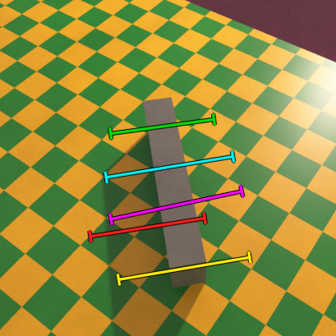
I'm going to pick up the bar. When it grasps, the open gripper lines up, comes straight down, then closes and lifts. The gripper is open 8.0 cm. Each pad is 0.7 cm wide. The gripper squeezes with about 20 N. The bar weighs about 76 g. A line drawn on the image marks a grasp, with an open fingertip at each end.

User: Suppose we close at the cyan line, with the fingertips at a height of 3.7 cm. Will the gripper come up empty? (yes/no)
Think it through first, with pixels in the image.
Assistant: Open fingertips: [106, 177] and [232, 156]
Way in: clear.
Between the pads: nothing. They close 0.6 cm short of it.
Answer: yes
